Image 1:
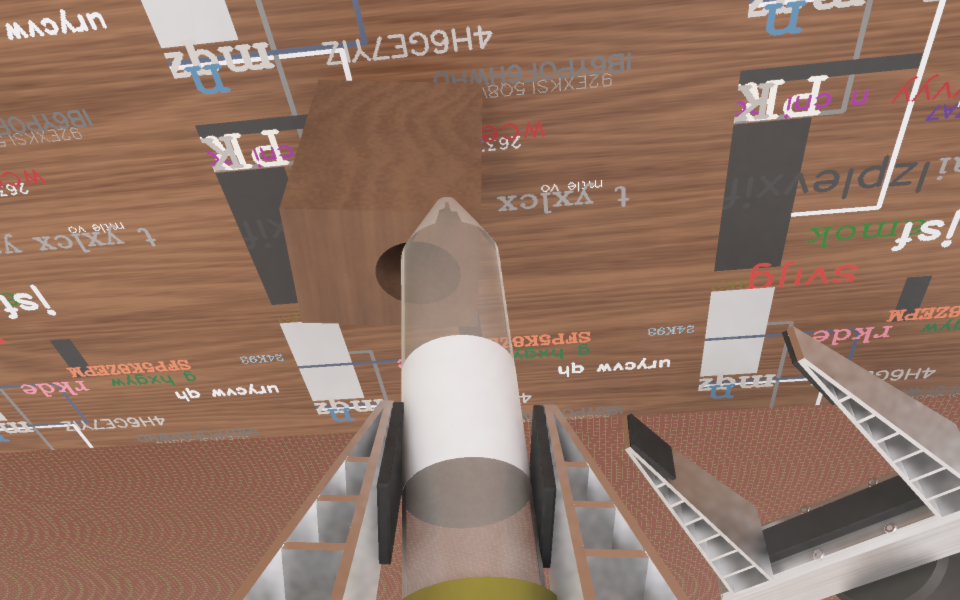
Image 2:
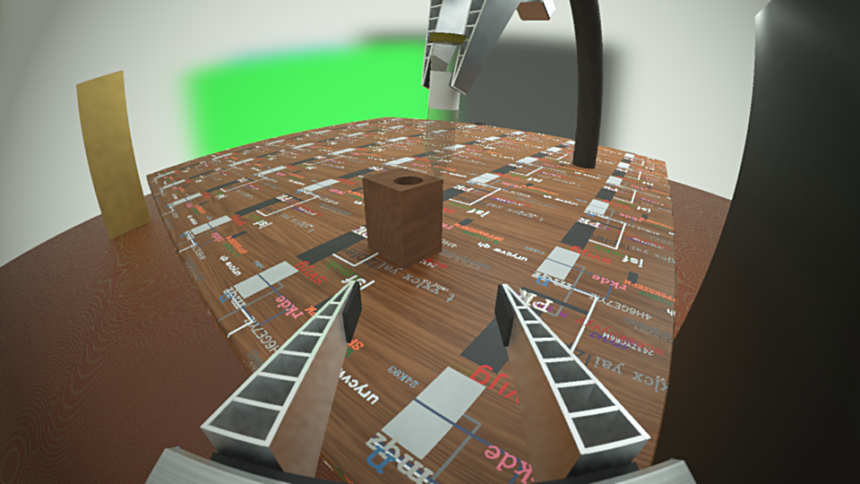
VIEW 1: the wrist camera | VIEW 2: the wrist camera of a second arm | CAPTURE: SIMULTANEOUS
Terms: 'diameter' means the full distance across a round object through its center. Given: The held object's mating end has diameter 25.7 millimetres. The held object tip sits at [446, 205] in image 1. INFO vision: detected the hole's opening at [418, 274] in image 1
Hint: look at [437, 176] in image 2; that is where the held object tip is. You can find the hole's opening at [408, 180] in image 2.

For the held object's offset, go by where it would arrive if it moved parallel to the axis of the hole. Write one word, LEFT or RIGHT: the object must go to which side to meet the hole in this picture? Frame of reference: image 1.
LEFT
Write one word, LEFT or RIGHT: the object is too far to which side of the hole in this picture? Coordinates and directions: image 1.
RIGHT
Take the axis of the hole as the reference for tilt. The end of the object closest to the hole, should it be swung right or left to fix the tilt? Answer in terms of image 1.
It should be swung right.
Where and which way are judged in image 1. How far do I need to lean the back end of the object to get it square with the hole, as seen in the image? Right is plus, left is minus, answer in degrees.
-5°
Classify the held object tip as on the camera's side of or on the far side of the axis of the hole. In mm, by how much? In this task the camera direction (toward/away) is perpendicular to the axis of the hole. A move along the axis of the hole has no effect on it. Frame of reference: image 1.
camera's side, 27.7 mm
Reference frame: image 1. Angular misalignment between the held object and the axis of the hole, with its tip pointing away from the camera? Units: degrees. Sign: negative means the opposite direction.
+1
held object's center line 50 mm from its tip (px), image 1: [455, 334]
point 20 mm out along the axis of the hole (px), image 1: [413, 321]
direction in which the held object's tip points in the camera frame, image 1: [-0.07, -0.70, 0.71]
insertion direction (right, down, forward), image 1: [0.02, -0.71, 0.71]
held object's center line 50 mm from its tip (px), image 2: [442, 121]
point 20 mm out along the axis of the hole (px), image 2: [407, 158]
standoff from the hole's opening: 0.4 mm
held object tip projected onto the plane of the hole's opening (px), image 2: [437, 176]
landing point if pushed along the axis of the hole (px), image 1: [446, 205]
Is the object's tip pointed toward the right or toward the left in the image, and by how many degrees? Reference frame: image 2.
Toward the left, 4°
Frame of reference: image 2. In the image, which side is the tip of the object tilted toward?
Left
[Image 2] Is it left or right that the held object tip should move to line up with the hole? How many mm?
left, 26.0 mm
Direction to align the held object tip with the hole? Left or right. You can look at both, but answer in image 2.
left
